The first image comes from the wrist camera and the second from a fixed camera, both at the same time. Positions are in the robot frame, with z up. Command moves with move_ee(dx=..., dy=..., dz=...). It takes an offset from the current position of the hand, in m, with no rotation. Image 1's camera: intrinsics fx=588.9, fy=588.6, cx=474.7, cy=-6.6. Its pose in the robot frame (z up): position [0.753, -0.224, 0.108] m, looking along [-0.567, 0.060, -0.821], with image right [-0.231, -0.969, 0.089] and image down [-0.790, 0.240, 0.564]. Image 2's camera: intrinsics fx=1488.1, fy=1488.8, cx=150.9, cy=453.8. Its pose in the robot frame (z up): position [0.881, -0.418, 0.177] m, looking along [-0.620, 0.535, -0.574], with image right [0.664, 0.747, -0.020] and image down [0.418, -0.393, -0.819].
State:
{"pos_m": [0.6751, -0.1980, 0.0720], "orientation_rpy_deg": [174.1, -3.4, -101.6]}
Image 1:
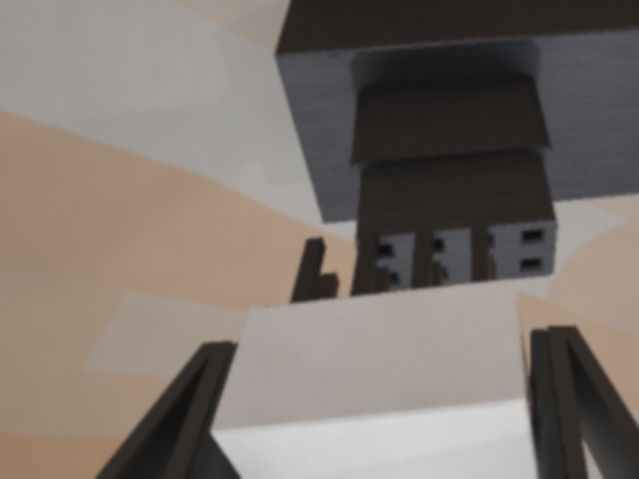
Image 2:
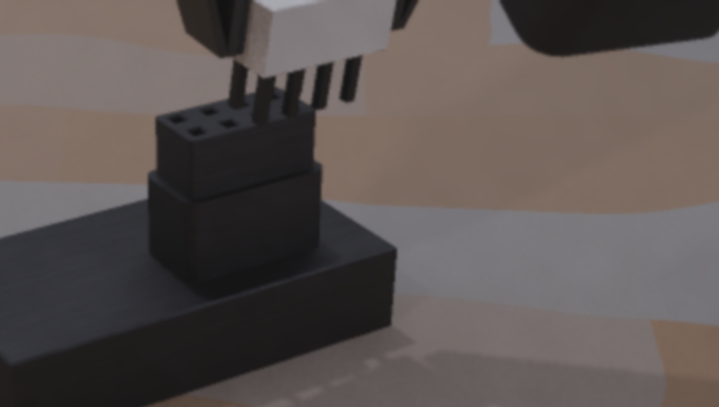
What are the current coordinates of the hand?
[0.6751, -0.1980, 0.0720]
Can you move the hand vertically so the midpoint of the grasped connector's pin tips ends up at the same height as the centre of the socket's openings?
move_ee(dx=0.0000, dy=0.0000, dz=-0.0034)
